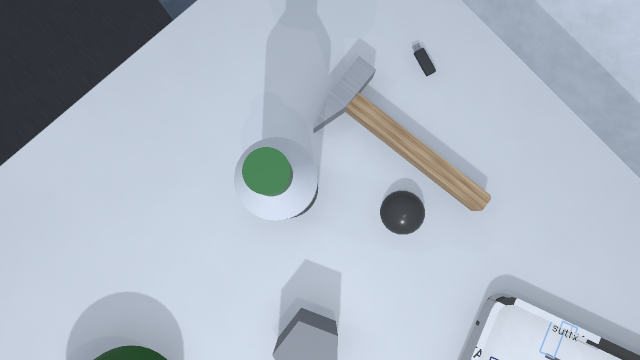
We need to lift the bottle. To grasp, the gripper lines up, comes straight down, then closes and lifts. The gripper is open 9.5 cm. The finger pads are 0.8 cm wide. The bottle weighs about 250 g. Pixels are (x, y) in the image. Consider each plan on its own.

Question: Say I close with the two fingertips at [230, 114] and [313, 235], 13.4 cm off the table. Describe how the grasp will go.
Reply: It's held firmly, and lifts cleanly.

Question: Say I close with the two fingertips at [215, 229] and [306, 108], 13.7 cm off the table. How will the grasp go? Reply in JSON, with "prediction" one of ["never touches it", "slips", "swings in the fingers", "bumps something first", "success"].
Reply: {"prediction": "success"}

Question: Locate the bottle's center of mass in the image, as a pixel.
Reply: [282, 183]

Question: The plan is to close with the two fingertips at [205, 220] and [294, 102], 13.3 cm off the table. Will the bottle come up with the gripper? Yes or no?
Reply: No

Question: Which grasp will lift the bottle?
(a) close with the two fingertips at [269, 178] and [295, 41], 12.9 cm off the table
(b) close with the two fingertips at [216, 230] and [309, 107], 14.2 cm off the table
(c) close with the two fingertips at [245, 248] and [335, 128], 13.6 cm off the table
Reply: (b)

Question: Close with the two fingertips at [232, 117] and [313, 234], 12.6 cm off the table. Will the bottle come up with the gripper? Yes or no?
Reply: Yes

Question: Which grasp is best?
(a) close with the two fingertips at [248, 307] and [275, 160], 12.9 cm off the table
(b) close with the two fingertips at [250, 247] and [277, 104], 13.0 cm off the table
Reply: (b)

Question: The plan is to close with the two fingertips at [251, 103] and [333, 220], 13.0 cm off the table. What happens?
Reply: It slips out as the fingers close.

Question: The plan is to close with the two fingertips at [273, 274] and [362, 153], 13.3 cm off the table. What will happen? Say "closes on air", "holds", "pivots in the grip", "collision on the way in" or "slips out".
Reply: closes on air

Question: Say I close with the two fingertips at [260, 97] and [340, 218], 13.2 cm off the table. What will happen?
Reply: The fingers miss it, and close on air.
